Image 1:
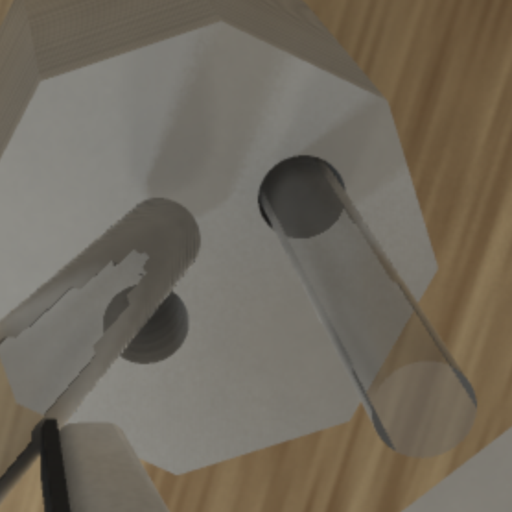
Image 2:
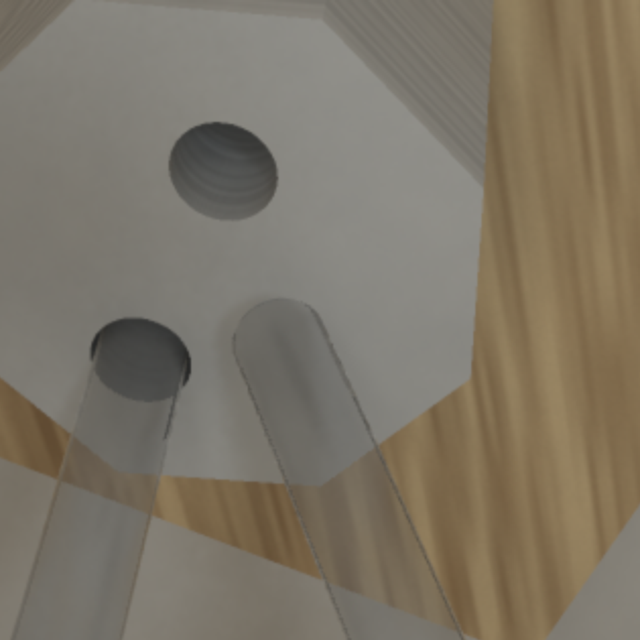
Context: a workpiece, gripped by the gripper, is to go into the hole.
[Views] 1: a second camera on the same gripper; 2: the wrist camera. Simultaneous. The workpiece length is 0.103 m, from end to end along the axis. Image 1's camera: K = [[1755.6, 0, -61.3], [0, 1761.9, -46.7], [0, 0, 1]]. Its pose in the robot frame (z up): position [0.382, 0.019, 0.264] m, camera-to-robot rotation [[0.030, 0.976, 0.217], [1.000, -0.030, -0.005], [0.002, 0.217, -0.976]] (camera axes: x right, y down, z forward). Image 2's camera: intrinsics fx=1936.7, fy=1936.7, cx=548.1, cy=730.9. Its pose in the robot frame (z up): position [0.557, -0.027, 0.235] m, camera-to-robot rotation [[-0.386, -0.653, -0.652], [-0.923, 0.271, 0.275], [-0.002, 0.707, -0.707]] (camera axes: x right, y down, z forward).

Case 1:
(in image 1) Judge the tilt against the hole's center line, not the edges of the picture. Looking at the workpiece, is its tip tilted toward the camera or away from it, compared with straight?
away
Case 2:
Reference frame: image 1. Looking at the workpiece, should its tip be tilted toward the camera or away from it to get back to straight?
toward
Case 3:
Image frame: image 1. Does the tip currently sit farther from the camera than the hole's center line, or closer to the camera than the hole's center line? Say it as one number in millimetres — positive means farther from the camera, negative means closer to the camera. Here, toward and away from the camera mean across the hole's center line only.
-14.1
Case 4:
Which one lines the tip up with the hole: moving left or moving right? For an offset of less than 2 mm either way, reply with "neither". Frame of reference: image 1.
left
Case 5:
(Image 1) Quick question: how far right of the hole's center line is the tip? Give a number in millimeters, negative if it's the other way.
+5.0
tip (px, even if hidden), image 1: [161, 237]
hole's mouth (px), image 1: [145, 323]
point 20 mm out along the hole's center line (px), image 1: [165, 396]
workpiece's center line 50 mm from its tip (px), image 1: [73, 327]
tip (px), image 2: [276, 334]
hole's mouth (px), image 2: [223, 172]
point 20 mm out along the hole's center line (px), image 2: [197, 278]
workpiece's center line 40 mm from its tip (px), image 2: [385, 591]
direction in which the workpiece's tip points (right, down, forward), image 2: [-0.34, -0.72, 0.61]
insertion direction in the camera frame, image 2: [0.00, -0.71, 0.71]
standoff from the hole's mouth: 8.0 mm
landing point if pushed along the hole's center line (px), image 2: [283, 292]
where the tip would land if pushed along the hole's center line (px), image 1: [153, 213]
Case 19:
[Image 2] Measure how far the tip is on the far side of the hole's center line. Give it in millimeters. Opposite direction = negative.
+12.2
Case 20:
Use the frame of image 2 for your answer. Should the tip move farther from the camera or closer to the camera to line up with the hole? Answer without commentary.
closer
